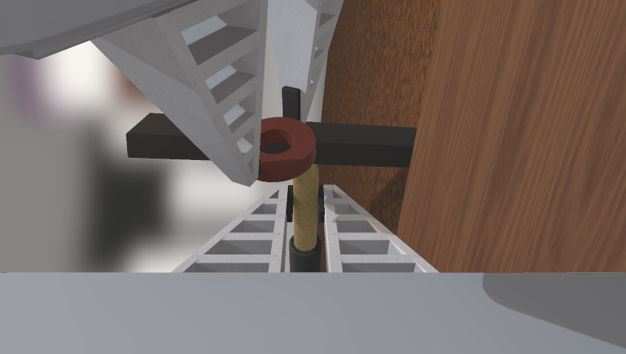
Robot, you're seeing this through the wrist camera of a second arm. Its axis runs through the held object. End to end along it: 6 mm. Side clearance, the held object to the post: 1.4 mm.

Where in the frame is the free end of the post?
(305, 170)
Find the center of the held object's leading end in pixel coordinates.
(276, 154)
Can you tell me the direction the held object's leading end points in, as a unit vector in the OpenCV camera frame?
[0.04, 0.72, 0.70]
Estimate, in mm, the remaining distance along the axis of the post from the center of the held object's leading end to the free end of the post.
10.8 mm
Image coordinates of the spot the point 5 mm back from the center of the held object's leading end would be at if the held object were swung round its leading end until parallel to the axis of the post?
(276, 142)
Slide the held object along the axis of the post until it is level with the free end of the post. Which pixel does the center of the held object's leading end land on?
(278, 180)
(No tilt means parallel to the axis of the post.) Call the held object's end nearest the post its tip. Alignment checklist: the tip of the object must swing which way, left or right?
left
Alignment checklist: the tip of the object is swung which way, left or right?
right
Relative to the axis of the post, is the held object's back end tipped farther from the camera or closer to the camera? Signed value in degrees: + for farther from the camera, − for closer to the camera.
-6
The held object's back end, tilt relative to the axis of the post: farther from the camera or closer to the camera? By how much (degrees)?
Closer, 6°
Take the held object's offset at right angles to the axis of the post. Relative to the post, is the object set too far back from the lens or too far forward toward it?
Too far forward toward the lens, 5.3 mm.
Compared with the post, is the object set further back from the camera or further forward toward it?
Further forward
